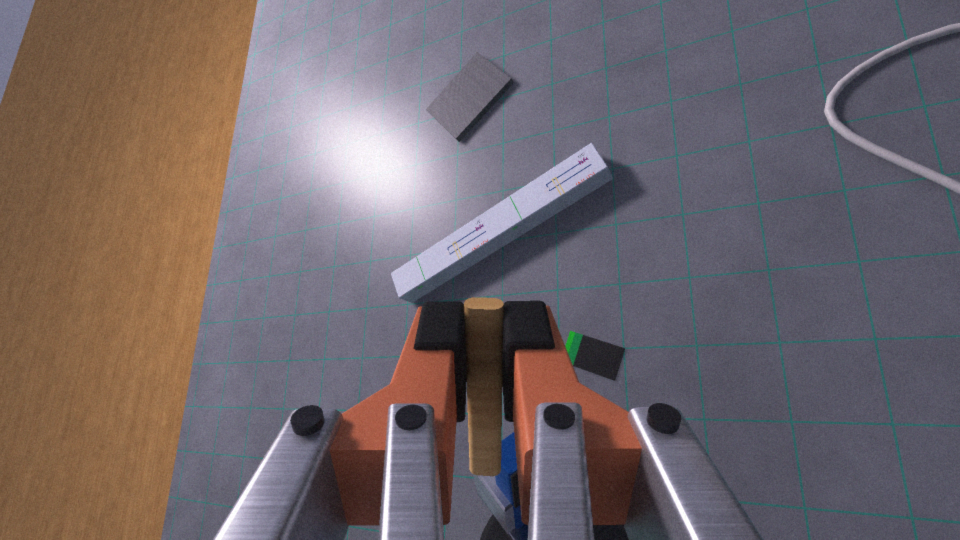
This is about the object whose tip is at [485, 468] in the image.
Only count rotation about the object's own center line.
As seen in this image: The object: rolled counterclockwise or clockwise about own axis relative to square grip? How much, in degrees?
5 degrees clockwise
